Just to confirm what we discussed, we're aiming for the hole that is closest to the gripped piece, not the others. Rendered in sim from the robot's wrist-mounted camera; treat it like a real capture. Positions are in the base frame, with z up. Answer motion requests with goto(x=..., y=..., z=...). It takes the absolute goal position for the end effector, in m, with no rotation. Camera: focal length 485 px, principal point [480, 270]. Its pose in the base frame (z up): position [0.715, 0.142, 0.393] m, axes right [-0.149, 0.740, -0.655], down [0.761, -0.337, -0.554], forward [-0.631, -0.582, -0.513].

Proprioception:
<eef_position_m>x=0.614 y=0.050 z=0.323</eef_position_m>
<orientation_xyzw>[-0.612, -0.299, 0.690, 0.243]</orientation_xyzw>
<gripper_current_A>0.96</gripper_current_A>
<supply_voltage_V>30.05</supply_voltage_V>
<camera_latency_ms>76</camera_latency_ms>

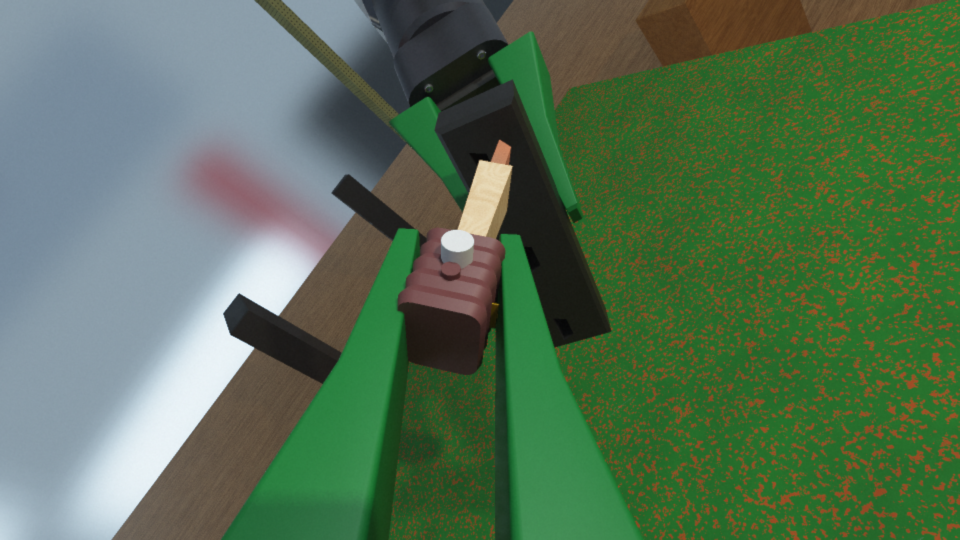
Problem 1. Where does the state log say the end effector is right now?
x=0.614 y=0.050 z=0.323
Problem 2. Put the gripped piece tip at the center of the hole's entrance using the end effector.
goto(x=0.604, y=0.034, z=0.318)
